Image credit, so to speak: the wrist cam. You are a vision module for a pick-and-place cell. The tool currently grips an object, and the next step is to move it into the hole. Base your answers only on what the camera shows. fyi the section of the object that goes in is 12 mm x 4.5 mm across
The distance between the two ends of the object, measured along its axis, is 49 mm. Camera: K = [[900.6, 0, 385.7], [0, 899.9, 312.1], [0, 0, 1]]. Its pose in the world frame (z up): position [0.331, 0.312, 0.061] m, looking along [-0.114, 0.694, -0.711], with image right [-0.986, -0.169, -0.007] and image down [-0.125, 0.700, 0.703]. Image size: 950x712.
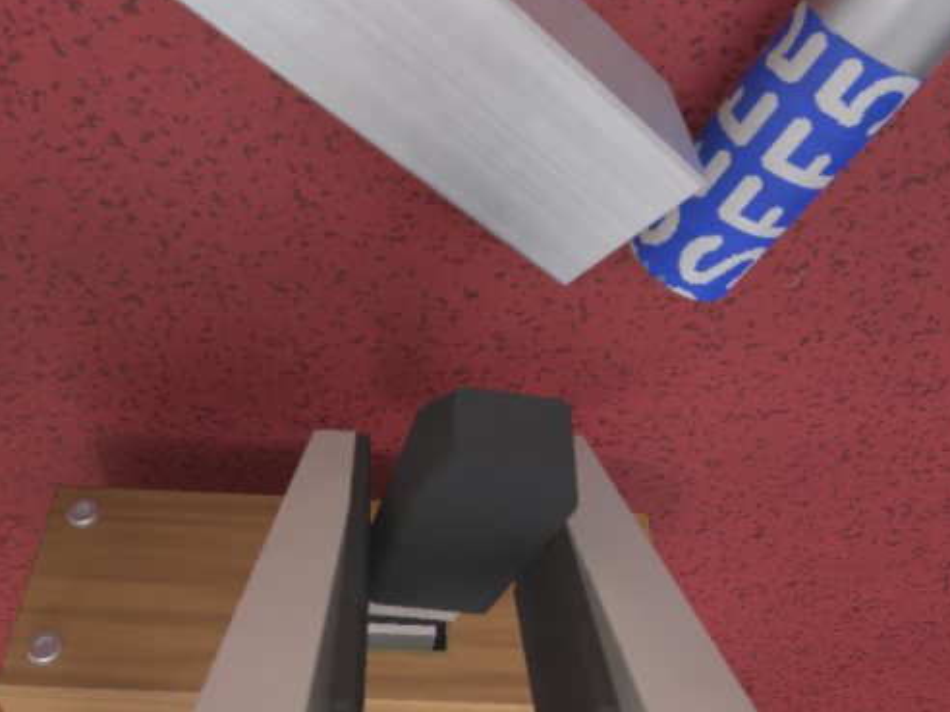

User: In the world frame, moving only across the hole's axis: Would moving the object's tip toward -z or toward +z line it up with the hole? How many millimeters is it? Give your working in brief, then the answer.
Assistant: Move to the right ≈ -0.1 mm, along [-0.98, -0.09, 0.18]
Move further from the camera ≈ 0.7 mm, along [-0.18, -0.02, -0.98]
z: -0.1 × 0.18 + 0.7 × -0.98 = -0.7 mm
So: 0.7 mm -z
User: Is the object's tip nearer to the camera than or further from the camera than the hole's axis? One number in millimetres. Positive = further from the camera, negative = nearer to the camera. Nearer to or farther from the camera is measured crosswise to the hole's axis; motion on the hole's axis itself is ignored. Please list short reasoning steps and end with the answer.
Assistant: Tip at (409, 600), hole at (402, 632)
Gap along the axis ≈ 10.8 mm
Pushed straight in, it lands at (402, 637)
Its miss has a component of 4.8 px nearer to the camera
Scale that way ≈ 6.83 px/mm
Offset = 4.8 / 6.83 = 0.7 mm
So: -0.7
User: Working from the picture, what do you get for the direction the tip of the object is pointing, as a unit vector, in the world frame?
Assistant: [0.00, 0.98, -0.18]
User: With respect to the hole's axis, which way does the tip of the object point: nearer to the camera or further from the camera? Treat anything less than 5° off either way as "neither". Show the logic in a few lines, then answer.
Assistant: If it were straight, the object would be seen about 28° from end-on
It's seen about 20° from end-on
Its rear end leans 28 - 20 = 8° nearer to the camera, so its tip points further from the camera
So: Further
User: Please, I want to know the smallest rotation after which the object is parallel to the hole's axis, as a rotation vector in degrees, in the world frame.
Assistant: [10, 1, 5]
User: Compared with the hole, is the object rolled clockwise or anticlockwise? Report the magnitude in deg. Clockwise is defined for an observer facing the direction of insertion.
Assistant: 1° clockwise
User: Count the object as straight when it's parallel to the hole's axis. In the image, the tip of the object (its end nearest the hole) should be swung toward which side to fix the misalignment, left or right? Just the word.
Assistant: right
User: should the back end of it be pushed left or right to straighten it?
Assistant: left
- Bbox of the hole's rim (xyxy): [357, 614, 447, 651]
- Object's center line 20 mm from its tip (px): (442, 545)
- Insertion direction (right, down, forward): [-0.07, 0.71, 0.70]
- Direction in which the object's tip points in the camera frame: [-0.17, 0.57, 0.81]
